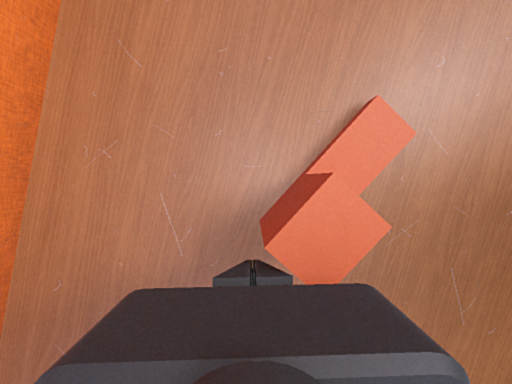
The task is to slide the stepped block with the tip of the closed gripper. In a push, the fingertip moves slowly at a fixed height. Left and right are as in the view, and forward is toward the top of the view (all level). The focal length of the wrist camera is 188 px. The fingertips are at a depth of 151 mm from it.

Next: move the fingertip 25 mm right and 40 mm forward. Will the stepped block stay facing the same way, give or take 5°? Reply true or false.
false

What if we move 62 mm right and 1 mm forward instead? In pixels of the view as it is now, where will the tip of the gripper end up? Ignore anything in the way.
(329, 266)
